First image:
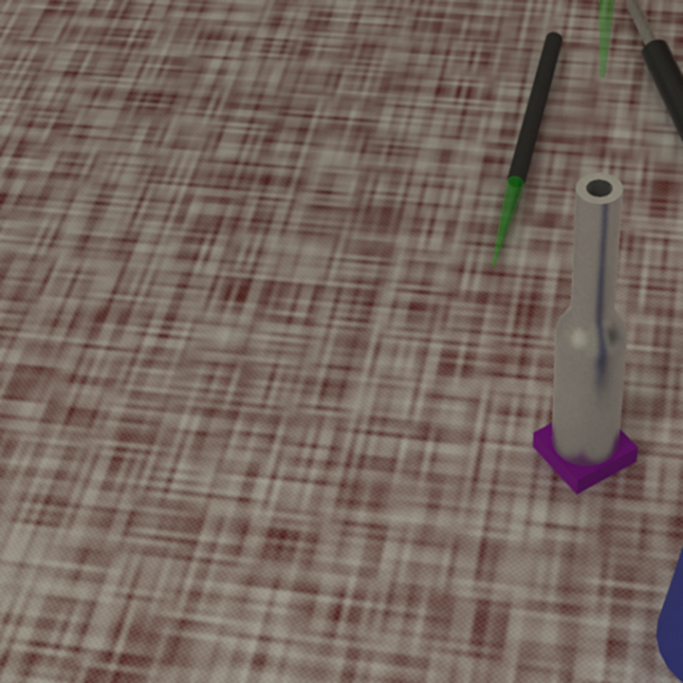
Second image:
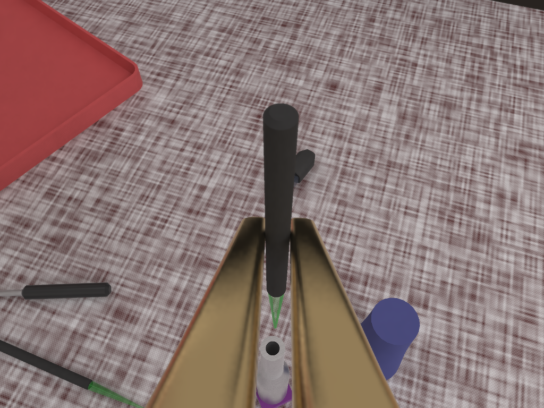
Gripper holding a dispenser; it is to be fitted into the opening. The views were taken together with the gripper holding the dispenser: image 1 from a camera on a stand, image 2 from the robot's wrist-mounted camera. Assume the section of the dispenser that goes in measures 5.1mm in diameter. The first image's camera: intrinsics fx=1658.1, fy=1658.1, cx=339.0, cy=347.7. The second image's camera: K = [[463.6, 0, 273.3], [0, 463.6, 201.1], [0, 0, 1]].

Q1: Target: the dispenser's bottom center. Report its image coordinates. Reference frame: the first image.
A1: [602, 76]
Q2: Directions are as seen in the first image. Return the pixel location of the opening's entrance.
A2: [599, 188]
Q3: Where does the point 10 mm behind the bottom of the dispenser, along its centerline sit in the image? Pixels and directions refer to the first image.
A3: [604, 36]
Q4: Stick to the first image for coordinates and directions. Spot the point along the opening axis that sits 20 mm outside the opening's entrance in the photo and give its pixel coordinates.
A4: [603, 117]
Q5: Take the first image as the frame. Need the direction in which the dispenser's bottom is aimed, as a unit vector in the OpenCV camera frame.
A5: [0.07, 0.68, 0.73]
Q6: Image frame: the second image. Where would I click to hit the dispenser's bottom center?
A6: [275, 327]
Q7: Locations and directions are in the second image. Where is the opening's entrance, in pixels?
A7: [272, 348]
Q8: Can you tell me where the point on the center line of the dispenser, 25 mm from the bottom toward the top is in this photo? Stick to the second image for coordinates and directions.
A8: [275, 303]
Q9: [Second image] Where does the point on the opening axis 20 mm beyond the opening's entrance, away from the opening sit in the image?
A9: [272, 334]
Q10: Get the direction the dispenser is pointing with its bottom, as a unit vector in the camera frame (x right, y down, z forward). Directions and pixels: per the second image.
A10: [-0.01, 0.53, 0.85]
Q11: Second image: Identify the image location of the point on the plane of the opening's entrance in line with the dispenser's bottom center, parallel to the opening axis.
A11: [274, 350]
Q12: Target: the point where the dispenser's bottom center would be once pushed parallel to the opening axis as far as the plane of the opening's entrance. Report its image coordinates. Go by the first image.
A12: [596, 191]
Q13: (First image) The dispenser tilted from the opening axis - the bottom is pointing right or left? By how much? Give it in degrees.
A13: 0°
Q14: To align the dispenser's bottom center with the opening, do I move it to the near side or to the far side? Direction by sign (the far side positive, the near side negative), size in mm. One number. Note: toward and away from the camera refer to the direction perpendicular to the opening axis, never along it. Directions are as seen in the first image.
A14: +1.1
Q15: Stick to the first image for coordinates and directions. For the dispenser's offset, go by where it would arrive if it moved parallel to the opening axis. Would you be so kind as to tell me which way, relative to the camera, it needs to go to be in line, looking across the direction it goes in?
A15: Away from the camera
